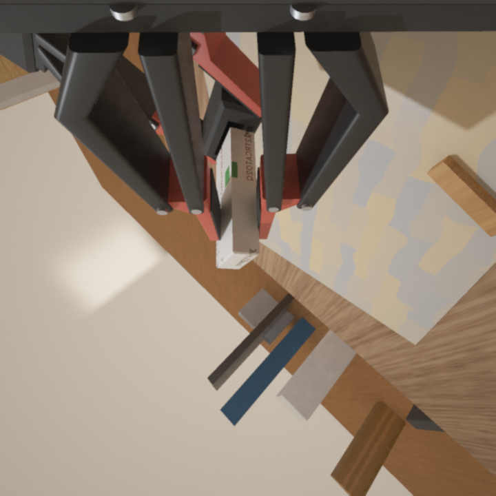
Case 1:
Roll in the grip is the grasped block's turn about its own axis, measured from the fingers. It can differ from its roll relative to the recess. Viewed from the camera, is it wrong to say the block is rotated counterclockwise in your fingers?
Yes
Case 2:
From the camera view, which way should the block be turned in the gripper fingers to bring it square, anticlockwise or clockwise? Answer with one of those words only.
anticlockwise
